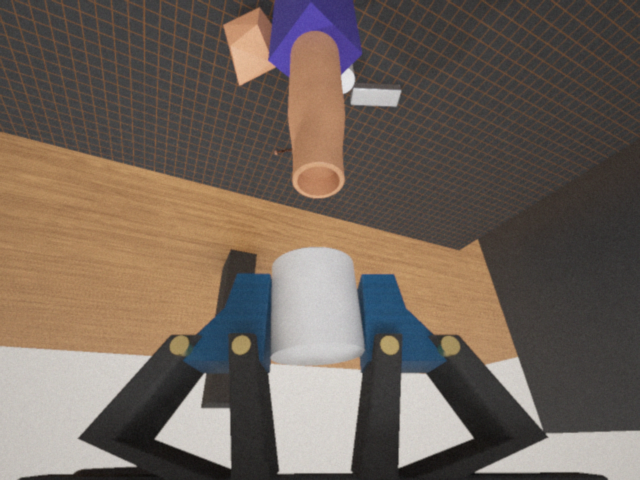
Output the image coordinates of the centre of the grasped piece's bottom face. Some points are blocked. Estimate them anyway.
(312, 267)
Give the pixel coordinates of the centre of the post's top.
(318, 181)
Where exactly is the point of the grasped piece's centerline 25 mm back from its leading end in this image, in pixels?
(317, 347)
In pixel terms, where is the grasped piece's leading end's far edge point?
(313, 284)
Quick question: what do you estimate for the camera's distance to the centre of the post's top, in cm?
13.4 cm
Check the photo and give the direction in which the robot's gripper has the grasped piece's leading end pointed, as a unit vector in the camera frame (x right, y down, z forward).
[-0.07, -0.84, 0.53]
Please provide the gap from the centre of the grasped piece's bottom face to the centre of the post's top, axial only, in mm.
43.5 mm
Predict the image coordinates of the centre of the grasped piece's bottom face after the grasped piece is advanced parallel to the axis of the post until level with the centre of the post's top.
(311, 168)
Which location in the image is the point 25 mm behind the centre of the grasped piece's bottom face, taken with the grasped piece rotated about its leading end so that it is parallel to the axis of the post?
(313, 347)
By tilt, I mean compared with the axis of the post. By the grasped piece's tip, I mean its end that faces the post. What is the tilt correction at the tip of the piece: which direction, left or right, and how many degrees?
Right, 3°
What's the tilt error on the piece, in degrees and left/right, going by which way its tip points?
3° left
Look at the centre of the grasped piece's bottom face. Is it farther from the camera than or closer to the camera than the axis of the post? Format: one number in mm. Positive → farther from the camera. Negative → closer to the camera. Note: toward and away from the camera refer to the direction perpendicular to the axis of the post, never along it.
-7.6
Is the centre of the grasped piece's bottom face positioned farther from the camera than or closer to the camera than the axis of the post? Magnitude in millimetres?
closer, 7.6 mm
